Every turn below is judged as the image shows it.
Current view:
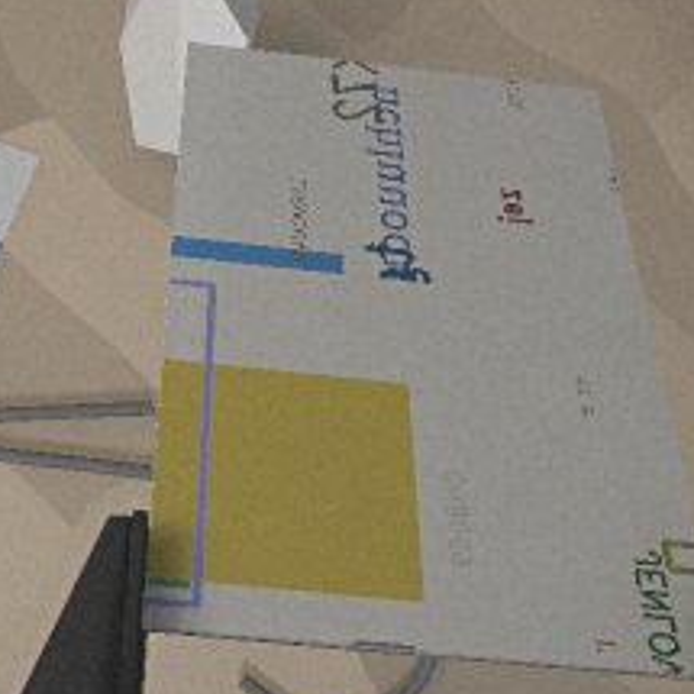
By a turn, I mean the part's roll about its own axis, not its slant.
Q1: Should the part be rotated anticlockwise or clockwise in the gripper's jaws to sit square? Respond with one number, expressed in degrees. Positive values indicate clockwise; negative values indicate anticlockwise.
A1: -7
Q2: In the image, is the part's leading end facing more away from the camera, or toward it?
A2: away
